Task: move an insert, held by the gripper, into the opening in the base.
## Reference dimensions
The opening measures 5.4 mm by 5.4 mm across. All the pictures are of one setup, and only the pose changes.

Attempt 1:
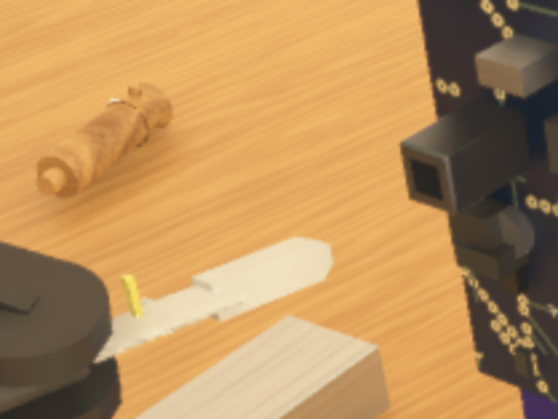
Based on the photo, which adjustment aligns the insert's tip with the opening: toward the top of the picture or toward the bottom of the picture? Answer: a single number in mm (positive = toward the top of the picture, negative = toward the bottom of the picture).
1.4

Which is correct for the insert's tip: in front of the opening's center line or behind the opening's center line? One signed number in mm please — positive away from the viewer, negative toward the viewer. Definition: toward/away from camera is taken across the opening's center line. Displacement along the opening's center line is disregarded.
-3.4

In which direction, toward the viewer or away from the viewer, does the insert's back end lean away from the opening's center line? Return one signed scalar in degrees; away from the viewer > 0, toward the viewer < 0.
7
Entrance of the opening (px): x=426, y=179
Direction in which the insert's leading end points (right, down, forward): [0.72, -0.34, 0.60]
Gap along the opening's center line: 22.0 mm

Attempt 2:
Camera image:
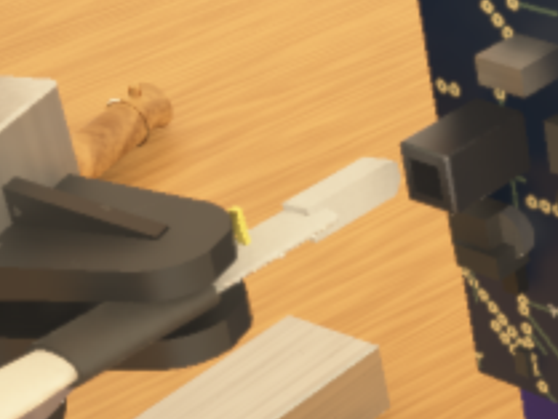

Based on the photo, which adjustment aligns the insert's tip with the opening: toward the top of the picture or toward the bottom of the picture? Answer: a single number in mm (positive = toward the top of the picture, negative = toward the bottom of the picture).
-3.7

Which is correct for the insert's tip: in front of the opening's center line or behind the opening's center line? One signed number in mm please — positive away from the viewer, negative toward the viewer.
5.3

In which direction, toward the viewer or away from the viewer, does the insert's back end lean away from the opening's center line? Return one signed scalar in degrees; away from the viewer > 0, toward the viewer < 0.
0
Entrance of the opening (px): x=426, y=179
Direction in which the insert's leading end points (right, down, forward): [0.58, -0.44, 0.68]
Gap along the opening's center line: 0.1 mm

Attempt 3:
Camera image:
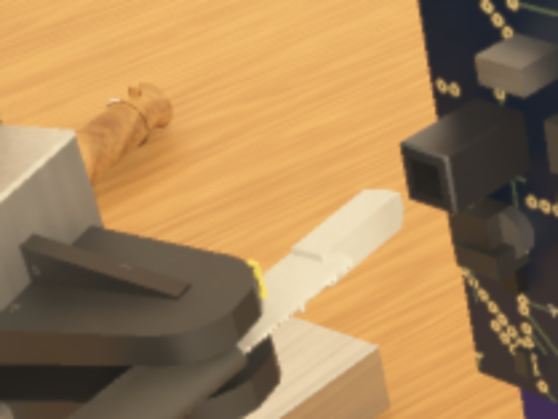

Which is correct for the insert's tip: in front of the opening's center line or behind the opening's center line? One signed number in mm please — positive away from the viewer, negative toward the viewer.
-1.9

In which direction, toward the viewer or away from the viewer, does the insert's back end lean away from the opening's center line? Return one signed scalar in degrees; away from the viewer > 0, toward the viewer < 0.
-3
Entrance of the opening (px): x=426, y=179
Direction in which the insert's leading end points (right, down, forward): [0.49, -0.52, 0.70]
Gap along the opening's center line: 7.5 mm

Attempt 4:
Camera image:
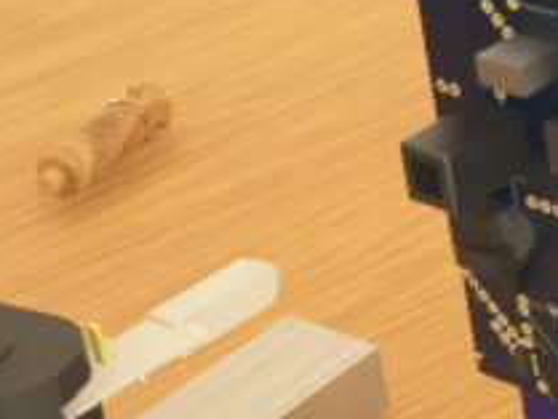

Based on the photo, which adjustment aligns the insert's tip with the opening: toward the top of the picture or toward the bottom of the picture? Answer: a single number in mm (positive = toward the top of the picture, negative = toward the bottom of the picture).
0.0

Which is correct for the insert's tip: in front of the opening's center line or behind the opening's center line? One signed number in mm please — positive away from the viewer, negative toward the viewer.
0.0

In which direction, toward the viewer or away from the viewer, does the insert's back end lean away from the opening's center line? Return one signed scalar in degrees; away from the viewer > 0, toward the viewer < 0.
0
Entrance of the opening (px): x=426, y=179
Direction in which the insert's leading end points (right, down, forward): [0.58, -0.44, 0.68]
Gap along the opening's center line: 28.3 mm
